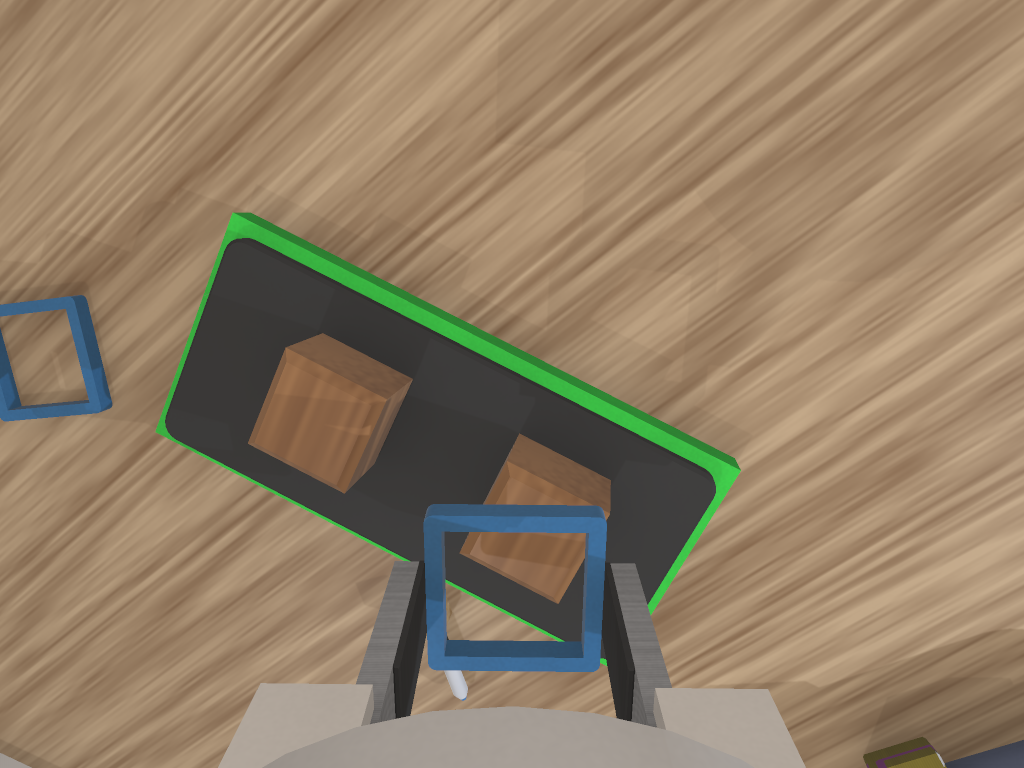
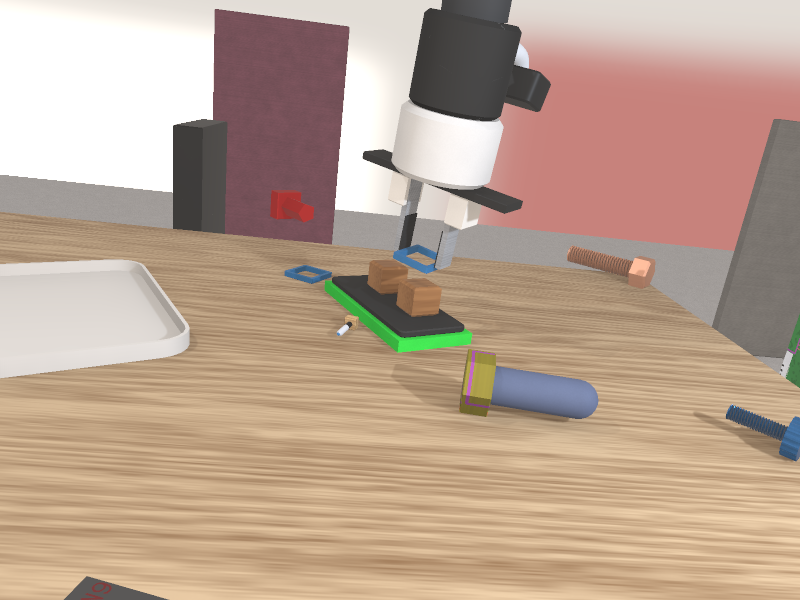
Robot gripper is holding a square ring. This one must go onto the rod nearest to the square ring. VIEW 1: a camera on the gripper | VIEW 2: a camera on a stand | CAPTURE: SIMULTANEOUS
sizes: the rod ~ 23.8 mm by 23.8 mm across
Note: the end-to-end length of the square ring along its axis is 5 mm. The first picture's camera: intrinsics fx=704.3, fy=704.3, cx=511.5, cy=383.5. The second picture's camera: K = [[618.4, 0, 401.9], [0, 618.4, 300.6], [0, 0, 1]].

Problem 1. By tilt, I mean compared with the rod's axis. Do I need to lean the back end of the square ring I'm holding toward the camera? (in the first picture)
Yes.
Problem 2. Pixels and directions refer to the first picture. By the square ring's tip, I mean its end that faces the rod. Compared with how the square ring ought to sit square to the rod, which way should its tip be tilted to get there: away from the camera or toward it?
Away from the camera
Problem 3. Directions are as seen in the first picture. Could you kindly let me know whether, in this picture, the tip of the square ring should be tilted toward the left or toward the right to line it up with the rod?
The tip should be tilted toward the right.
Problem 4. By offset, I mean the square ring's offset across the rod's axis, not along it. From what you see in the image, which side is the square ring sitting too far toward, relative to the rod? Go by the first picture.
The left
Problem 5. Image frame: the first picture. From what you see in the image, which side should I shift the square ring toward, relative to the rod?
The right
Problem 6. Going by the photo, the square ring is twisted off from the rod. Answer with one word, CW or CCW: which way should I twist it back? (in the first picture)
CW
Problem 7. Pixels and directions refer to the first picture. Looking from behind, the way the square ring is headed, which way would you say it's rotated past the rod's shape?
Counterclockwise.
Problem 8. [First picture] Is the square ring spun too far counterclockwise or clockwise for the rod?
Counterclockwise
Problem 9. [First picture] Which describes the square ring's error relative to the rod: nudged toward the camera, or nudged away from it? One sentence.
It's nudged away from the camera.
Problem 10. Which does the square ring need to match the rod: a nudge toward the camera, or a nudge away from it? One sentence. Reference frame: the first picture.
It needs a nudge toward the camera.
